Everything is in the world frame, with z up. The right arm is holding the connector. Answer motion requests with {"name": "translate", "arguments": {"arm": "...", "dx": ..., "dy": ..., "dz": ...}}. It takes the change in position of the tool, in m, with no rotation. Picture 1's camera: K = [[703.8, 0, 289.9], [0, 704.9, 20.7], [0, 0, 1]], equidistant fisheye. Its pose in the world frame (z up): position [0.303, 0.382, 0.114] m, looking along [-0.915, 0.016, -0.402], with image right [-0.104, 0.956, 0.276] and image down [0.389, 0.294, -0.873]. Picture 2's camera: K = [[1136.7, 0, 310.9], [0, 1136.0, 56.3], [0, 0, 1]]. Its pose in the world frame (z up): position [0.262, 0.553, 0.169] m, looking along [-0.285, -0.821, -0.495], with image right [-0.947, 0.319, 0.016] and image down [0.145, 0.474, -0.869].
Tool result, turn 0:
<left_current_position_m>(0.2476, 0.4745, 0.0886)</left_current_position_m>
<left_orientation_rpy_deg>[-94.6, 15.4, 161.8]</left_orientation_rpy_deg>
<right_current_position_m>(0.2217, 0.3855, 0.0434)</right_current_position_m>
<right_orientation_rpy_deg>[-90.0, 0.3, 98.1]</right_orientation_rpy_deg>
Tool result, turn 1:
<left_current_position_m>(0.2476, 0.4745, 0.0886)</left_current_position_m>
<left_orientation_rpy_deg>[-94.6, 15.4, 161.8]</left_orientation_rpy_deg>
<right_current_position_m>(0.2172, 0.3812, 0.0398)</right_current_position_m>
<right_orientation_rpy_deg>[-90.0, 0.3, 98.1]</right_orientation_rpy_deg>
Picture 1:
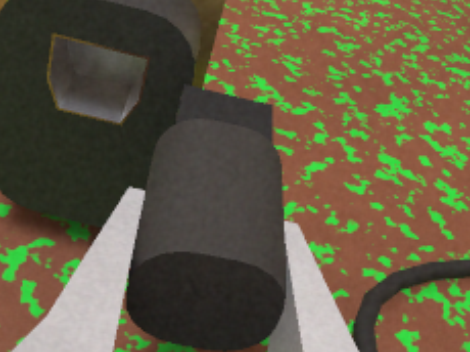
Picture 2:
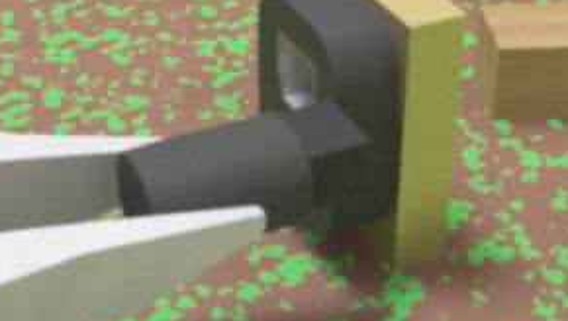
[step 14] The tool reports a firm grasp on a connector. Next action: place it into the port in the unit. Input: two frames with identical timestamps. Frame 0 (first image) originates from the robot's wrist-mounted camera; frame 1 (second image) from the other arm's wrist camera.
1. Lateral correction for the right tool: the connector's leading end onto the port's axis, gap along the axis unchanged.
{"name": "translate", "arguments": {"arm": "right", "dx": 0.0034, "dy": -0.0242, "dz": 0.0026}}

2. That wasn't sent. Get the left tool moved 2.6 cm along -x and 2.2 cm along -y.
{"name": "translate", "arguments": {"arm": "left", "dx": -0.0260, "dy": -0.0220, "dz": 0.0000}}
